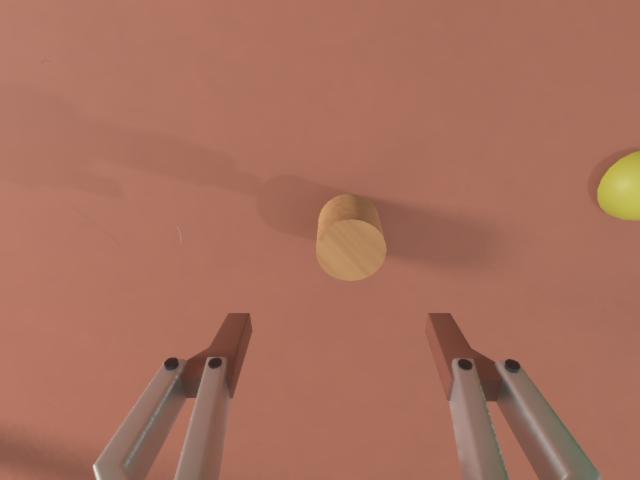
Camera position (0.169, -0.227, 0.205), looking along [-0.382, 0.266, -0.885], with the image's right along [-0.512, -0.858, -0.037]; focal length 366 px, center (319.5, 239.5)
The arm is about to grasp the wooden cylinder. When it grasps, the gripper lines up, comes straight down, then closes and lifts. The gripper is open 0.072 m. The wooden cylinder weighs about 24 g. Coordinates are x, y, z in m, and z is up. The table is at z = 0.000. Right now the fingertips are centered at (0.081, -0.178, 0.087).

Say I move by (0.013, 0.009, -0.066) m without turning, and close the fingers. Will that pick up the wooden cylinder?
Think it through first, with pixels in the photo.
Open fingertips: (248, 235) and (375, 234)
Their height above the table: 0.021 m
Way in: a finger hits the wooden cylinder at (379, 239).
Answer: No
